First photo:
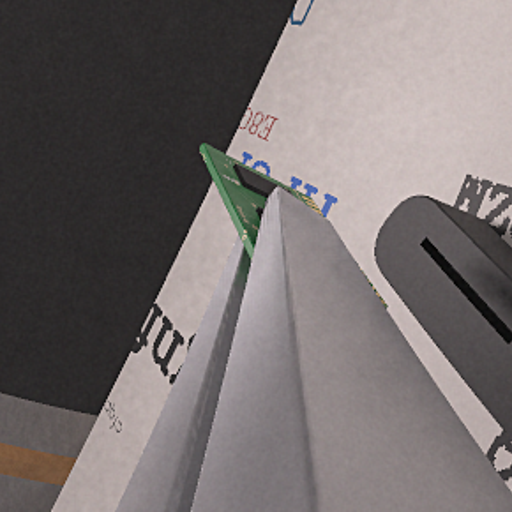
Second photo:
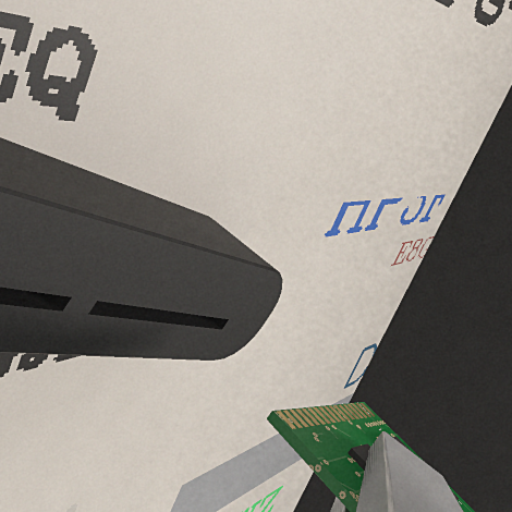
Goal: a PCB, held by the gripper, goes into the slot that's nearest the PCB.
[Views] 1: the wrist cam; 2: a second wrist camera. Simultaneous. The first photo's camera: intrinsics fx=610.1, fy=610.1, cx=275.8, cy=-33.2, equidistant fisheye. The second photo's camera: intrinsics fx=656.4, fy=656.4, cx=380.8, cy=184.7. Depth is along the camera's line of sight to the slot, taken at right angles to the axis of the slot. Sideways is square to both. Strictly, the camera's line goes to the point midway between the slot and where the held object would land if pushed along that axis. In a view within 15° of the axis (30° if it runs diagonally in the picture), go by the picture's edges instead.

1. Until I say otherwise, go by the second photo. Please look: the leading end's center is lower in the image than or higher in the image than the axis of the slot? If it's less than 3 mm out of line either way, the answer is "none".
higher

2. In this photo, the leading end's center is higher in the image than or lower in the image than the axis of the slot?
higher

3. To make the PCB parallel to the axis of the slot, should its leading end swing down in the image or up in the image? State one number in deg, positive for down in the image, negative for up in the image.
+4

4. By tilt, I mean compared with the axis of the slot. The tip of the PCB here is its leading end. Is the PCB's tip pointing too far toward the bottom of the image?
No

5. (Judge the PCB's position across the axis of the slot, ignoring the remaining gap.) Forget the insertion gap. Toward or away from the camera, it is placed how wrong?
Too far away from the camera
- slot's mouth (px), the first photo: (464, 287)
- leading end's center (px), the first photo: (344, 250)
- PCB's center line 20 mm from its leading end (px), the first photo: (270, 219)
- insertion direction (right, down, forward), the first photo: [0.76, 0.49, 0.43]
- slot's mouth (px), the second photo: (168, 317)
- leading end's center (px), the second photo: (321, 408)
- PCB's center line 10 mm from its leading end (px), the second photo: (363, 451)
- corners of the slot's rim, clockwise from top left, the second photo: (97, 300), (228, 319), (222, 329), (87, 314)
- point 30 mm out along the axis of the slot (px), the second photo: (285, 428)
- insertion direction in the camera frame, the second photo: [-0.75, -0.49, 0.43]
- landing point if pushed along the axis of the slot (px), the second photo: (206, 305)
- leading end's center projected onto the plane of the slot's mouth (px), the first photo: (435, 276)
